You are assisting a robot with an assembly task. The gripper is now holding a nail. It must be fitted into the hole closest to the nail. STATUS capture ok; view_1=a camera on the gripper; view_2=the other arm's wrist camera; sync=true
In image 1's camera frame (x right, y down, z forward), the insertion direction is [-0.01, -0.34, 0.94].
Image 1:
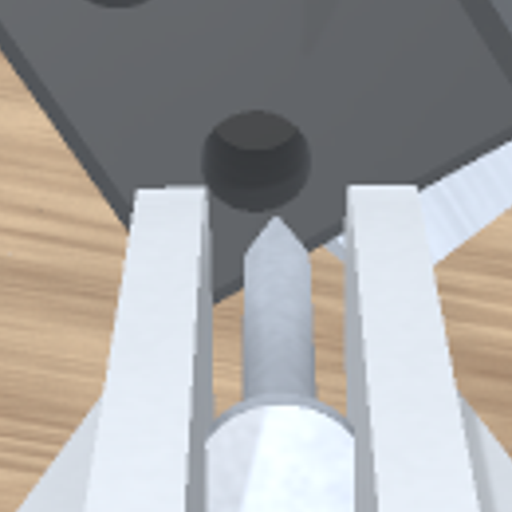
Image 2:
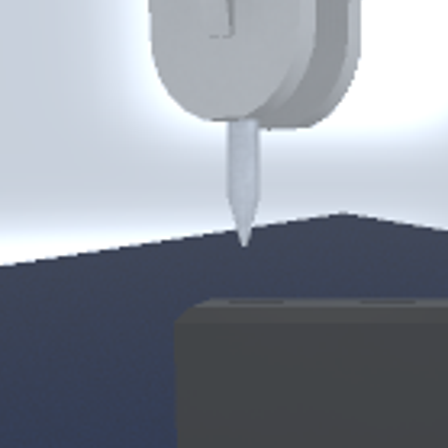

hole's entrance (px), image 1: (256, 161)
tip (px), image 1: (276, 221)
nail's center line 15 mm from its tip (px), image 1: (278, 355)
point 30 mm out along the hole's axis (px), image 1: (255, 436)
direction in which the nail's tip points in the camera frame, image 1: [-0.01, -0.34, 0.94]
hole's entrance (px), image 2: (256, 301)
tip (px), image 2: (244, 246)
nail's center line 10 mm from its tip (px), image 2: (243, 154)
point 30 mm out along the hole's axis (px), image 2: (253, 23)
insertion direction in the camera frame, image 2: [0.00, 0.98, 0.17]
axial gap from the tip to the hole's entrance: 6 mm
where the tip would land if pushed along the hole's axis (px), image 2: (245, 301)
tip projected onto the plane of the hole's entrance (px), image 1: (275, 174)
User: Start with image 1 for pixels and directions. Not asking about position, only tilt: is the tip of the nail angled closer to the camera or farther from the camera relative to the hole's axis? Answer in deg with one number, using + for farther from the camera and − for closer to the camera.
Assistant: 0
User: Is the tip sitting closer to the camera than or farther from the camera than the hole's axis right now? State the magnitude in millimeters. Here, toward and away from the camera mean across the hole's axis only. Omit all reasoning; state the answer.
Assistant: 1 mm farther
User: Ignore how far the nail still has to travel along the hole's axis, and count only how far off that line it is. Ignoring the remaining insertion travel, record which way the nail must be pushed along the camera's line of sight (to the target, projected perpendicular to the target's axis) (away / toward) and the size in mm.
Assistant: Toward, 1 mm
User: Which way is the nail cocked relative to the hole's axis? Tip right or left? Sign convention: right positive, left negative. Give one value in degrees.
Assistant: 0
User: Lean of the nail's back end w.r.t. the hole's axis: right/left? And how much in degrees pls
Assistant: 0°
